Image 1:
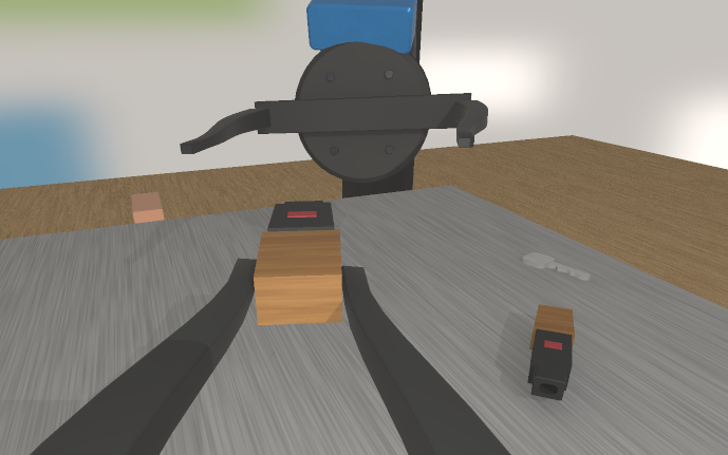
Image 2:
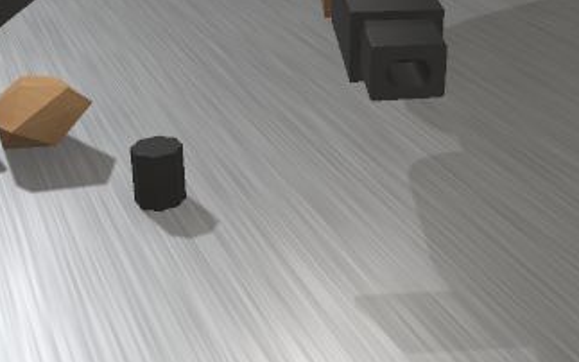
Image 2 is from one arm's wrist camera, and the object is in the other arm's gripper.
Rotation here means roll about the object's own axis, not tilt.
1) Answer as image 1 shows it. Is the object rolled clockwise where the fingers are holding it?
No
